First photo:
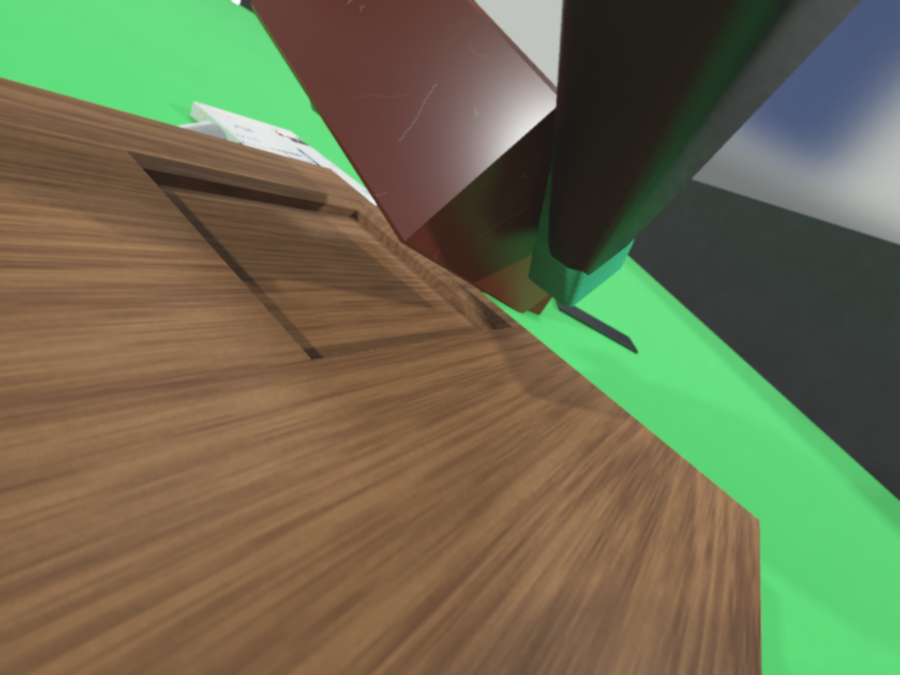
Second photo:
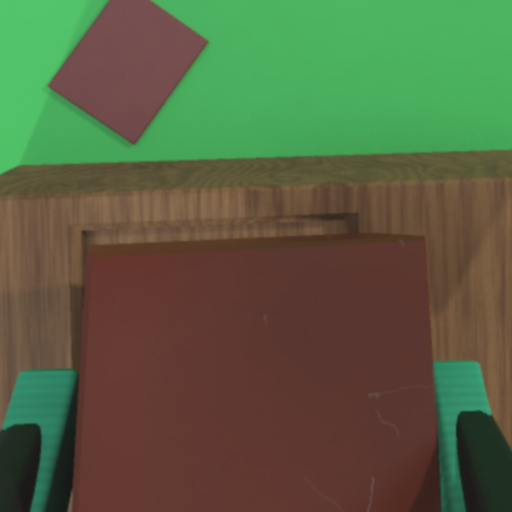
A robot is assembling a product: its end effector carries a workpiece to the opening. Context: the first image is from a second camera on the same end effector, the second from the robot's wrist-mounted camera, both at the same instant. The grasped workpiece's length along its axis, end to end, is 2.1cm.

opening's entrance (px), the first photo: x=345, y=250
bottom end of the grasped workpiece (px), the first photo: x=407, y=186
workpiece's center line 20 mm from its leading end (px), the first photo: x=505, y=95
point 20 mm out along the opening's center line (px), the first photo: x=395, y=140
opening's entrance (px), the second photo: x=219, y=359
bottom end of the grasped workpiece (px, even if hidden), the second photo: x=238, y=392
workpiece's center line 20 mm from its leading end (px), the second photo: x=273, y=436
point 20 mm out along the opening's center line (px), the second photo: x=208, y=432
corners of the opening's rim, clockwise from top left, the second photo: x=78, y=233, x=349, y=222, x=353, y=479, x=85, y=502
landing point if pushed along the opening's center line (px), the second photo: x=242, y=344
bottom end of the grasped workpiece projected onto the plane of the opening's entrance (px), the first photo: x=369, y=264

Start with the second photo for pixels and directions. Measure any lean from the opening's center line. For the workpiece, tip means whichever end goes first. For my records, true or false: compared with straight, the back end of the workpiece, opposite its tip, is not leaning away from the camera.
True

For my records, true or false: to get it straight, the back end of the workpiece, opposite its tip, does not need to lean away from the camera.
False

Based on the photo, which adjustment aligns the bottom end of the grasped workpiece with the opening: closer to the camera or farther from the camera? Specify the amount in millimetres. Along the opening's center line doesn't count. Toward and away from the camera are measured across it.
farther, 3.0 mm

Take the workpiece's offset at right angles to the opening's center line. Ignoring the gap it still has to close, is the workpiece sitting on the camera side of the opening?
Yes

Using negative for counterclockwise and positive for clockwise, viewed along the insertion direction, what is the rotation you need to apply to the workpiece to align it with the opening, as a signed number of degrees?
-3°

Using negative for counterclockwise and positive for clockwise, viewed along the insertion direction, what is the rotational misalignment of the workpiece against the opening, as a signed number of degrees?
+3°

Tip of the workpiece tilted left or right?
Left

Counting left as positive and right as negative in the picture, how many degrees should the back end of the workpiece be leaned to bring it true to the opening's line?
13°

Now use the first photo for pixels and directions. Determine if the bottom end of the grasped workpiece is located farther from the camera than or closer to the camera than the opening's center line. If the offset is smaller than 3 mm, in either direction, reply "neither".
neither

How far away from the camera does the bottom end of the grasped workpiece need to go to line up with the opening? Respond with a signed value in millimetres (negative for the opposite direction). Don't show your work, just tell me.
0.7
